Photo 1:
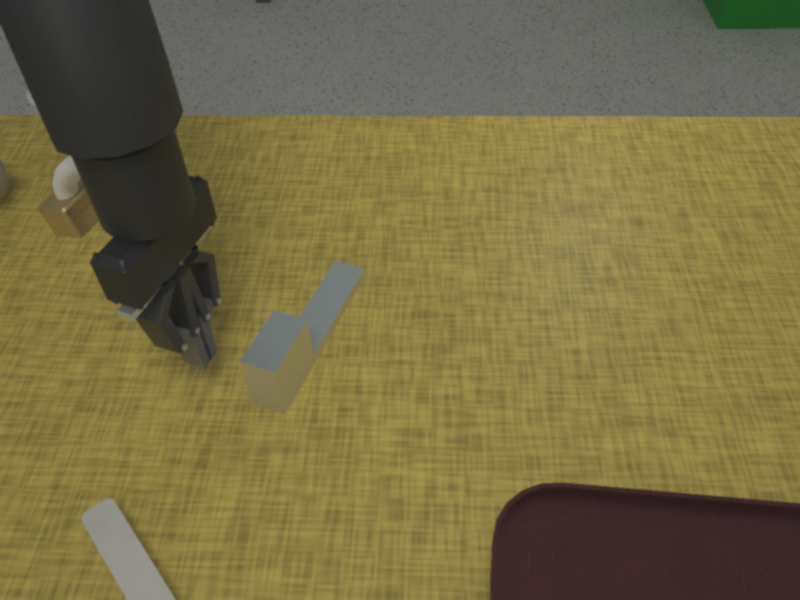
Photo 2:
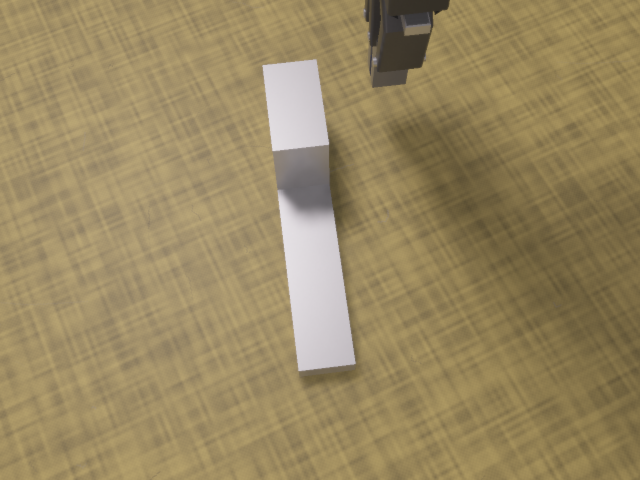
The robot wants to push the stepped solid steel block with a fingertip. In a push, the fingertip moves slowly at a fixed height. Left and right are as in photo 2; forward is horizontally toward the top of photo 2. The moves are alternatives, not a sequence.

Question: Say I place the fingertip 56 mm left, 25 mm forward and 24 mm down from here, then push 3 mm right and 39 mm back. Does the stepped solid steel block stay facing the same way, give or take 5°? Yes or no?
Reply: Yes

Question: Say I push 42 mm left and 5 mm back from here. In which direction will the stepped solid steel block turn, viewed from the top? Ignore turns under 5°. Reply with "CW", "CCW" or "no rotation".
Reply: CCW

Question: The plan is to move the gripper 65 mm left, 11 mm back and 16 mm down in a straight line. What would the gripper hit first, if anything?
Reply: The stepped solid steel block

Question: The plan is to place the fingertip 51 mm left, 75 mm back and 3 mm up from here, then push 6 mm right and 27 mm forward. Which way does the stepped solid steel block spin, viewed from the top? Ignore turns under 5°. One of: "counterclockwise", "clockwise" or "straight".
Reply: straight

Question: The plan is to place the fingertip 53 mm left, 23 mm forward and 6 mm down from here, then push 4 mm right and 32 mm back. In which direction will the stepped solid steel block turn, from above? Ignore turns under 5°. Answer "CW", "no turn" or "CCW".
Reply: no turn

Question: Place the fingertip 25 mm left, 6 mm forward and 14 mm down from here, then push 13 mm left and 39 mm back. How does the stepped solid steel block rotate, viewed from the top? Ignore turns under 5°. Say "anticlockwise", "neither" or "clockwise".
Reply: anticlockwise

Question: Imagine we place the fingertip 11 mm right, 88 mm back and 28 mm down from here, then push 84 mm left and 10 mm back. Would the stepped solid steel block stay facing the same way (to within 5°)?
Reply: No

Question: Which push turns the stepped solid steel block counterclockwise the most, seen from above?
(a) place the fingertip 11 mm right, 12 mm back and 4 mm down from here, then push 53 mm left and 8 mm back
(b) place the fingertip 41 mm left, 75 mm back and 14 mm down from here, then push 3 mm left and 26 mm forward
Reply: (a)
